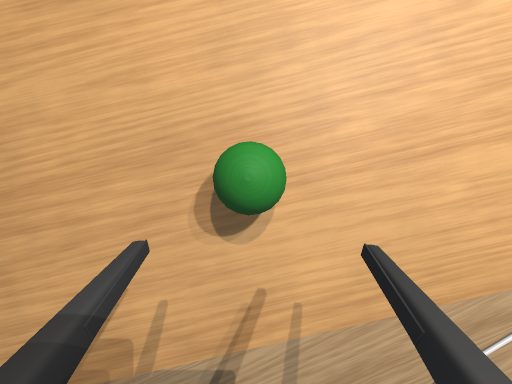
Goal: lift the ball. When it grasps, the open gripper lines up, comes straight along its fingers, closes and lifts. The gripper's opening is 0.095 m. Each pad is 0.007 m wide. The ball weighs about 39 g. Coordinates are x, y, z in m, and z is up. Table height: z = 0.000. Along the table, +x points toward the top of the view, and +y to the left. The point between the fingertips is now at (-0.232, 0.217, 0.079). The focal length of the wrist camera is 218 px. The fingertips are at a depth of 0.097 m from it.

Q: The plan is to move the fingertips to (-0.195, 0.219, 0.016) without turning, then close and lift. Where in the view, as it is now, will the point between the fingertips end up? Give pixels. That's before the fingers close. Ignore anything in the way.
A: (253, 173)

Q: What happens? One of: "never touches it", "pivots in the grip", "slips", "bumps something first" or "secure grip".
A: secure grip

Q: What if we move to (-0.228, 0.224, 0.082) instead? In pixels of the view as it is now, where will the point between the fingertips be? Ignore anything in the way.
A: (240, 241)

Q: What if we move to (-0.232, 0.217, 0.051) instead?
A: (255, 233)

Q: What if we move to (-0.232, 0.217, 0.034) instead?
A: (255, 228)

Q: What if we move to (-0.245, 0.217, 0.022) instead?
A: (255, 243)

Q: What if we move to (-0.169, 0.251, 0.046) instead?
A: (198, 126)

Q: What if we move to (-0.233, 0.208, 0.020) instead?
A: (268, 225)

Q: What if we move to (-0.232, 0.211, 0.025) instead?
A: (264, 225)

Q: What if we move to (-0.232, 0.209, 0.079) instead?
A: (273, 247)
